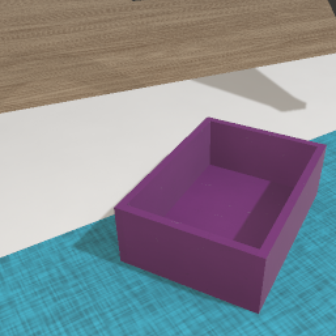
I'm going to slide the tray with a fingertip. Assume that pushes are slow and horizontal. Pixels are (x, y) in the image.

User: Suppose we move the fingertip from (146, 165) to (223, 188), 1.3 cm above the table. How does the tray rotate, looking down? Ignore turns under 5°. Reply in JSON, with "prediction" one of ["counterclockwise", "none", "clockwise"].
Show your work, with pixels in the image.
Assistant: In the image, it goes mostly right.
The center of mass is at (228, 206).
The push's line passes above the center of mass.
Pushing right, above the center of mass, turns it clockwise.
Answer: {"prediction": "clockwise"}
